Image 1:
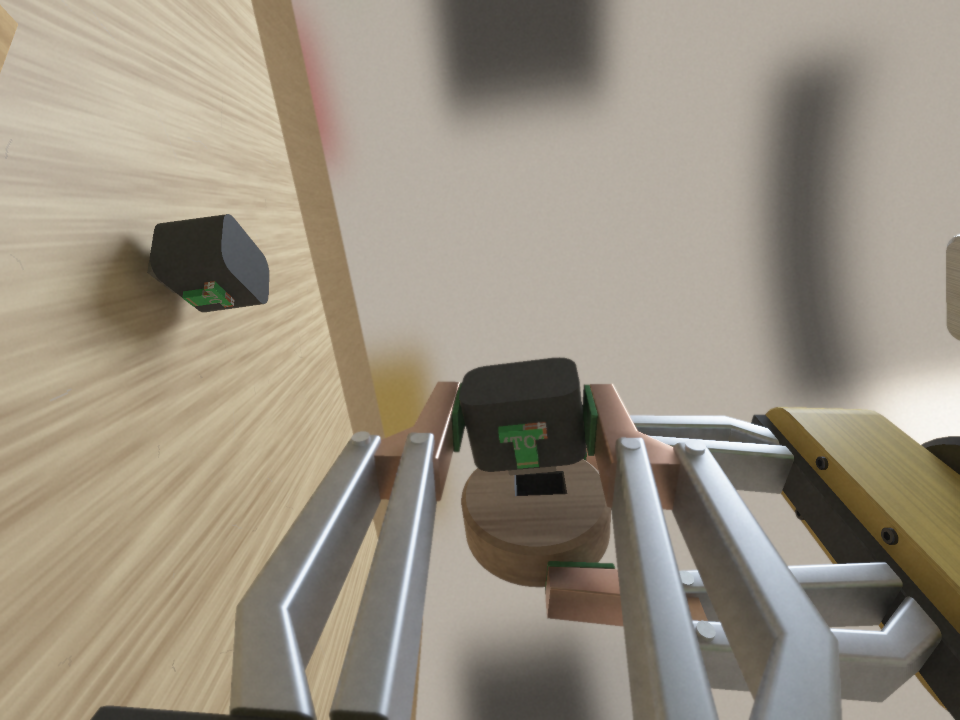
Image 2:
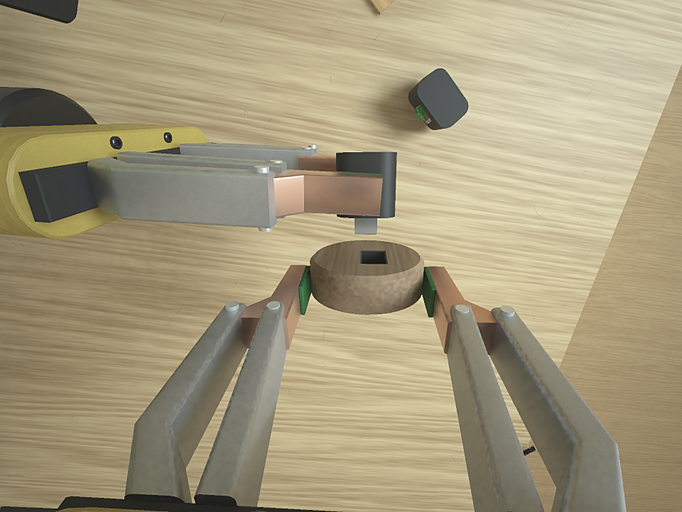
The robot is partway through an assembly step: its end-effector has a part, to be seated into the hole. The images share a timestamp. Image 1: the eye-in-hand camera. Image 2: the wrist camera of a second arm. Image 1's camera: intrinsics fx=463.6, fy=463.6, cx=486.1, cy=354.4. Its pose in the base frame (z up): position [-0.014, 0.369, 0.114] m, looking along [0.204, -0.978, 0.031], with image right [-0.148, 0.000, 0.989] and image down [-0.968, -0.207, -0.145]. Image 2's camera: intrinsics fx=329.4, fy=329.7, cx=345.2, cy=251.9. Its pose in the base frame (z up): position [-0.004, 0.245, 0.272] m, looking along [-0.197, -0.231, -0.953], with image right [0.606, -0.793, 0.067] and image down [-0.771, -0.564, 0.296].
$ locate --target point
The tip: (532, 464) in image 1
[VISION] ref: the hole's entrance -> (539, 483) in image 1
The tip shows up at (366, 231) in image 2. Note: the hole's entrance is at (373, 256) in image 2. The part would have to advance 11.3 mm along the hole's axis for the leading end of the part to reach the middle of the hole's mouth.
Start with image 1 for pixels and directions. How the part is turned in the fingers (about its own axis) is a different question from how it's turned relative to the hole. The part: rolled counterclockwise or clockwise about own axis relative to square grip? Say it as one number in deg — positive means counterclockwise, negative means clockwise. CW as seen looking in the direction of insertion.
0
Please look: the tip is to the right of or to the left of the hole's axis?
left
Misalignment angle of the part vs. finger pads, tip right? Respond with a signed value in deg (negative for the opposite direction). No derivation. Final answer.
8
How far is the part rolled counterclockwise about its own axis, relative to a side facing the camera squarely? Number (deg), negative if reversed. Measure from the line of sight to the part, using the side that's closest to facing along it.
-5
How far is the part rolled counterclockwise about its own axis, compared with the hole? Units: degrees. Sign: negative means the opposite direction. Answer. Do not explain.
-2
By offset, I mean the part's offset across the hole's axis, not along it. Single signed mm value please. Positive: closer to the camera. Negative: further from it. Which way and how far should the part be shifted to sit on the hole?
-3.3
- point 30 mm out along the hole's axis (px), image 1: (536, 412)
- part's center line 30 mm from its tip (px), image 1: (519, 388)
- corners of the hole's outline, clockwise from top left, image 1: (515, 473), (562, 471), (565, 493), (516, 495)
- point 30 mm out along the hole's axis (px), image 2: (374, 189)
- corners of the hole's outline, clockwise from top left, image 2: (361, 250), (384, 251), (386, 263), (361, 263)
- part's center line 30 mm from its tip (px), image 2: (367, 161)
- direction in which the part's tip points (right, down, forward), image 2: [0.01, 0.97, 0.24]
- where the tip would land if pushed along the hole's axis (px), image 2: (366, 255)
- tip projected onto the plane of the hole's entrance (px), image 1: (533, 490)
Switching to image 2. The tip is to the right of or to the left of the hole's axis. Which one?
left
